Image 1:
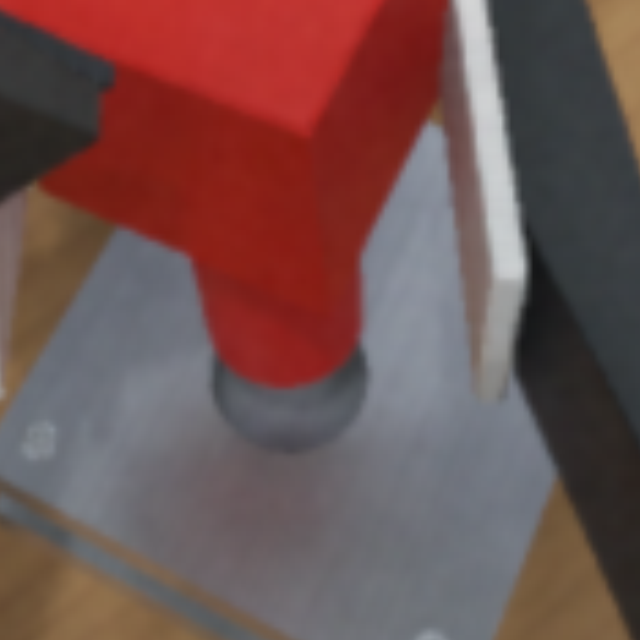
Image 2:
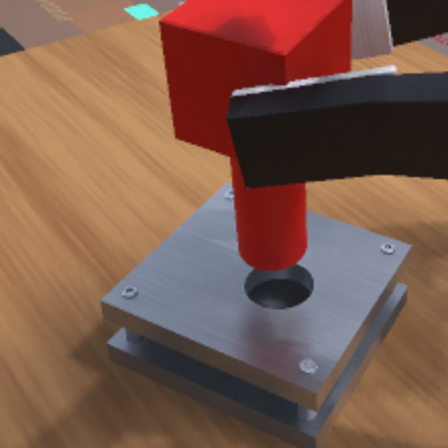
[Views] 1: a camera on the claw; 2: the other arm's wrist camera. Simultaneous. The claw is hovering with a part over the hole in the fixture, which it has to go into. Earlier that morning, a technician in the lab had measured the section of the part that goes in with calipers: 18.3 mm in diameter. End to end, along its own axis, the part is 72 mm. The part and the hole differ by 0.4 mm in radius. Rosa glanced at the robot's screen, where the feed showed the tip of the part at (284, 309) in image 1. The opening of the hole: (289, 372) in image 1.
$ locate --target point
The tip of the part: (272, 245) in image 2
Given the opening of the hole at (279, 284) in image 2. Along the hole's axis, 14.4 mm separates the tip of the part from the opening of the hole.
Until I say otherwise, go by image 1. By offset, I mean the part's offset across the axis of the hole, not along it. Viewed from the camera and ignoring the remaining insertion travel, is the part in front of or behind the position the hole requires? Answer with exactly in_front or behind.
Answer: behind
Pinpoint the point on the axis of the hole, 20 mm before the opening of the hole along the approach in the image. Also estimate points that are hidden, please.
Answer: (292, 302)
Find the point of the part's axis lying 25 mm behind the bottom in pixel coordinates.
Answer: (267, 202)
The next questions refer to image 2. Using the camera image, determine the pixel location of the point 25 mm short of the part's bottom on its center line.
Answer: (268, 173)
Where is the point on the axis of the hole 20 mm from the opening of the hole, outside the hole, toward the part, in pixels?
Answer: (279, 226)
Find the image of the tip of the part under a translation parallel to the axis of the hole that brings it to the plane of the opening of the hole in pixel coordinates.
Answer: (273, 286)
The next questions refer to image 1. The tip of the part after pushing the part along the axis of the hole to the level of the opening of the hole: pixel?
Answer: (282, 359)
